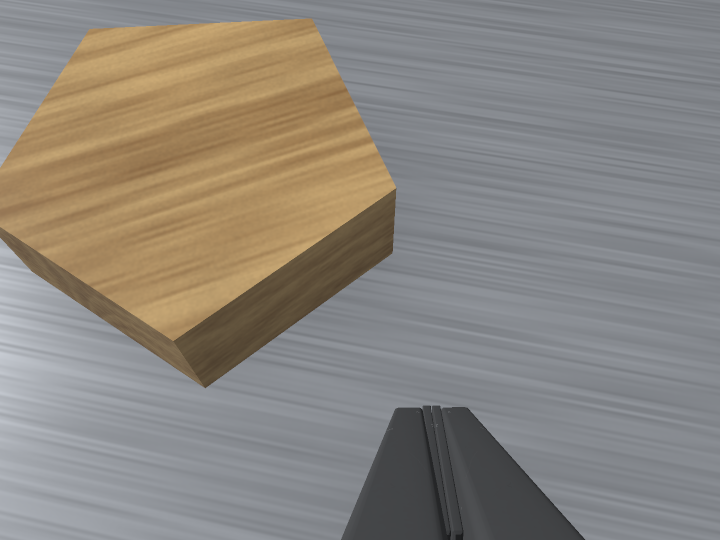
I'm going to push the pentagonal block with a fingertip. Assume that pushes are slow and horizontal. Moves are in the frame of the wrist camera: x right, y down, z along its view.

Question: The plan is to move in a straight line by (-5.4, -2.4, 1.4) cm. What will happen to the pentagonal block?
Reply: It slides, and turns clockwise by about 30° (seen from above).

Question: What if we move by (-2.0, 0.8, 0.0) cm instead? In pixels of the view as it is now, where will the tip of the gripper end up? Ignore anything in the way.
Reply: (307, 491)
